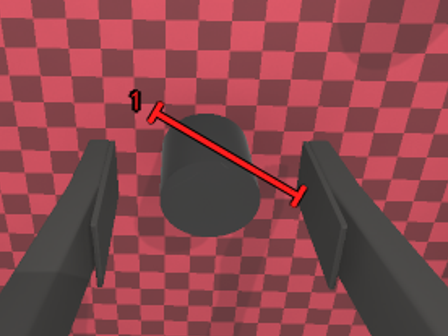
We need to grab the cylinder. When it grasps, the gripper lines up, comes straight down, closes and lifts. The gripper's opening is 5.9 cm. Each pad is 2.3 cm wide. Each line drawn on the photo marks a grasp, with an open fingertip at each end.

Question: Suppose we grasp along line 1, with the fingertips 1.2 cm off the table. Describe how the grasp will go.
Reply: It's held firmly, and lifts cleanly.
